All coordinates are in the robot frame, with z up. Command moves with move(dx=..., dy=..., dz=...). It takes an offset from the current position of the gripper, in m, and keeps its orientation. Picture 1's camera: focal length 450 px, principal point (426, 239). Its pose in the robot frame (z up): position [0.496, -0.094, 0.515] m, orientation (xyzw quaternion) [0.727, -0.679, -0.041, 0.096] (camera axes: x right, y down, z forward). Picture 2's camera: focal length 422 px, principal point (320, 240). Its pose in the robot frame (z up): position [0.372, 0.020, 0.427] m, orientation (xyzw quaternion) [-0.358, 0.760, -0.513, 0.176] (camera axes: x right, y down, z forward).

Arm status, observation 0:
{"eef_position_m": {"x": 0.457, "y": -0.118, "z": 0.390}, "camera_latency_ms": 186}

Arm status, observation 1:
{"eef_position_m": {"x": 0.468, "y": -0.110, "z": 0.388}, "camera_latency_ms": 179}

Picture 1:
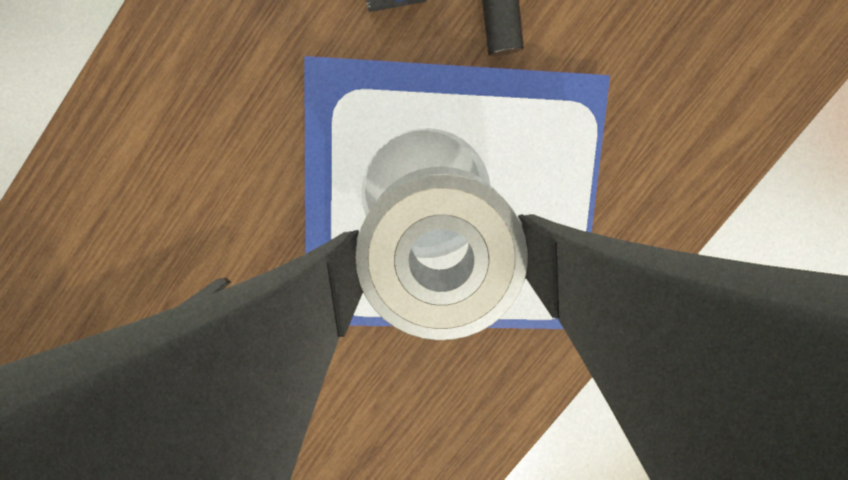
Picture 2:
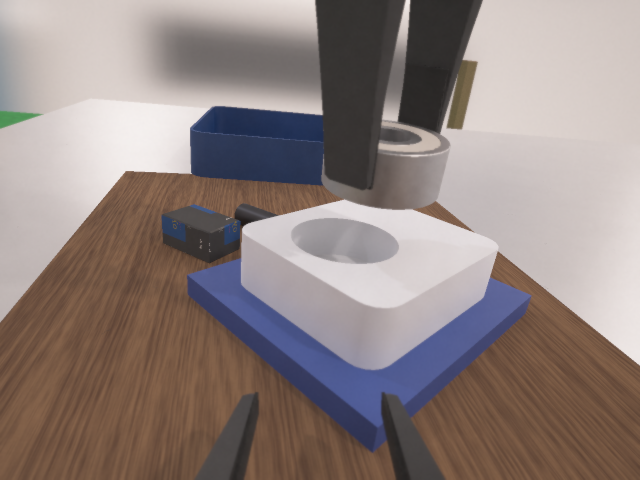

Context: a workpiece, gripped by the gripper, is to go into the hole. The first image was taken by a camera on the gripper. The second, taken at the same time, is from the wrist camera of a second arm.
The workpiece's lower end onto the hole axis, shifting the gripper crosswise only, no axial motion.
move(dx=0.012, dy=0.003, dz=0.000)
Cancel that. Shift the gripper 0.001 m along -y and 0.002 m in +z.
move(dx=0.000, dy=-0.001, dz=0.002)
